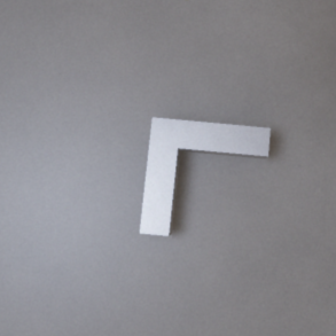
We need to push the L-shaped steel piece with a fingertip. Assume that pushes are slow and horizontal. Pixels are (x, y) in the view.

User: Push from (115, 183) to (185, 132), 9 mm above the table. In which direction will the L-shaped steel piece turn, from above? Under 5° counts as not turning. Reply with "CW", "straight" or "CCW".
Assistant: CW
